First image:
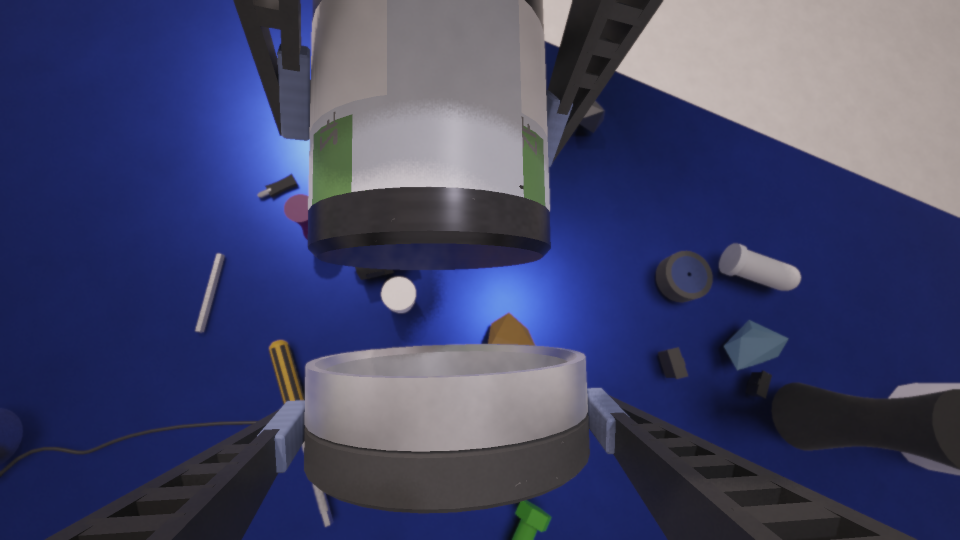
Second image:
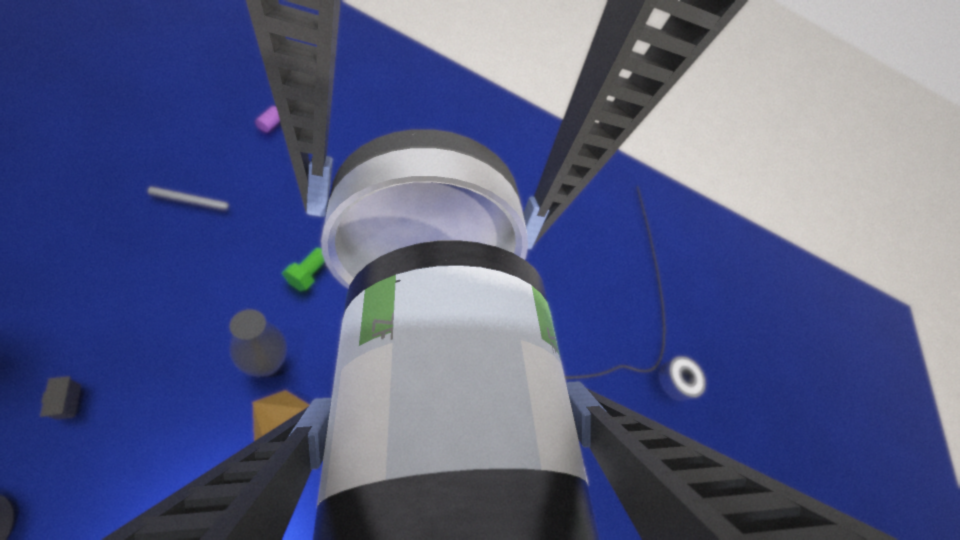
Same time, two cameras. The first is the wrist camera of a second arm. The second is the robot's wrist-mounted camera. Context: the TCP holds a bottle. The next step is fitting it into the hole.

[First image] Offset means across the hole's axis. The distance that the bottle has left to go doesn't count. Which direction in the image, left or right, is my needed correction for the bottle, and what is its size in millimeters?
Right, 3.6 mm
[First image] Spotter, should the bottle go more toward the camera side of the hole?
No
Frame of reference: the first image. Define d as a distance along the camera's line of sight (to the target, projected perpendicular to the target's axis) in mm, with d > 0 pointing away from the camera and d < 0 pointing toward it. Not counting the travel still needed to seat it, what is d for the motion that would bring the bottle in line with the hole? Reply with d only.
9.1
